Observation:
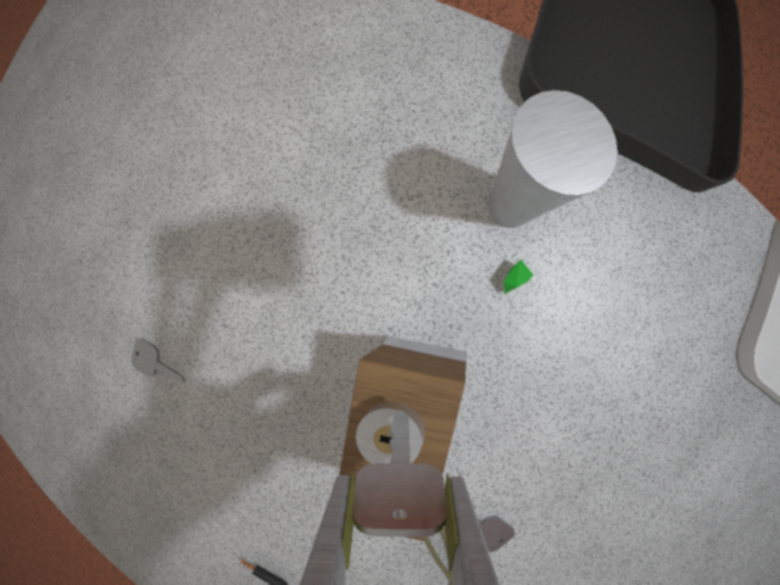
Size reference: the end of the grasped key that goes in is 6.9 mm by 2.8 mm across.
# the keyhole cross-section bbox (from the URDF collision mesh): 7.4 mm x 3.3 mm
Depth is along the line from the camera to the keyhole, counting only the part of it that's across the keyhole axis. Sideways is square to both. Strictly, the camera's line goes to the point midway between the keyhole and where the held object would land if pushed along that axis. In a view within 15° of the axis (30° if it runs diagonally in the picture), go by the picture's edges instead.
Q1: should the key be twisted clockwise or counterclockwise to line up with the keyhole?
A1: clockwise

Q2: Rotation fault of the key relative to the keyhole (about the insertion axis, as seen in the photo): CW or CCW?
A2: CCW

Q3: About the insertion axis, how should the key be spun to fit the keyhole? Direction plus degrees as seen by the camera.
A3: CW 8°

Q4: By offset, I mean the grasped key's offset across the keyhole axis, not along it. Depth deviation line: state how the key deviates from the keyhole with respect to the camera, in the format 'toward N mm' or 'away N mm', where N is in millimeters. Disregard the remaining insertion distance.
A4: toward 16 mm

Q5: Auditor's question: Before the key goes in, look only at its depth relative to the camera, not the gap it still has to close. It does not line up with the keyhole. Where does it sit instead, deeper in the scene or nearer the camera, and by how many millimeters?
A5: Nearer the camera, 16 mm

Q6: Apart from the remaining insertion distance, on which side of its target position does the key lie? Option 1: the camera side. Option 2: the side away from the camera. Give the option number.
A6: 1

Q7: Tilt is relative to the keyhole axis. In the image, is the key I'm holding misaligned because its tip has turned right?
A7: No

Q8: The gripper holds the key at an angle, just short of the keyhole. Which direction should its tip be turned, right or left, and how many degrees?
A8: Right, 17 degrees

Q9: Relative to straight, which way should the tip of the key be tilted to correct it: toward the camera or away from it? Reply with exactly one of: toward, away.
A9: away

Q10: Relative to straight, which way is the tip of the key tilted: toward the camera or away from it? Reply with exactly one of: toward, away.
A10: toward

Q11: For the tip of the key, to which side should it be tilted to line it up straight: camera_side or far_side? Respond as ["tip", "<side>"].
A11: ["tip", "far_side"]
